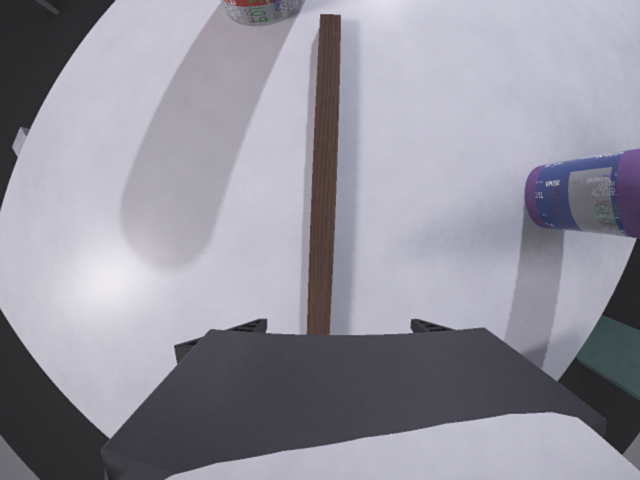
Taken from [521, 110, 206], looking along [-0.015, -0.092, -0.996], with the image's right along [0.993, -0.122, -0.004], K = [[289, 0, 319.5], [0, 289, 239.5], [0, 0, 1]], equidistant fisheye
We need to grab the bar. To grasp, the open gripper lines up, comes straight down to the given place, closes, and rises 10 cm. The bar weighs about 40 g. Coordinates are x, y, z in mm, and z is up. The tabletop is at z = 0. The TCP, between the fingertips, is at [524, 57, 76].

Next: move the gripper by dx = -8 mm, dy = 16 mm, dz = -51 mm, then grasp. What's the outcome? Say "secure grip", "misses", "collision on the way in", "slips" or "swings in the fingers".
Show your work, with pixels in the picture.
Open fingertips: [266, 271] and [375, 273]
Their height above the table: 25 mm
Way in: clear.
Between the pads: nothing. They close 10 mm short of it.
Answer: misses

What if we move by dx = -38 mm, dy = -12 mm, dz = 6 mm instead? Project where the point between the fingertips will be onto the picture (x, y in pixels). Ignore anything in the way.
[263, 359]

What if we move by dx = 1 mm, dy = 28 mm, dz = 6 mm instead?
[336, 270]

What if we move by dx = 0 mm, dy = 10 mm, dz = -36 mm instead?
[334, 286]

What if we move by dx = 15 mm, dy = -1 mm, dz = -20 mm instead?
[364, 309]

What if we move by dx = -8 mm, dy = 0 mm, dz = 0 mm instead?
[323, 326]

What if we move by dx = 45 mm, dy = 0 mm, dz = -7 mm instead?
[425, 306]

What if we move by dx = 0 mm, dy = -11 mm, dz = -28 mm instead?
[339, 324]

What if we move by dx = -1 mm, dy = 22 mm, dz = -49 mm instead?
[330, 262]
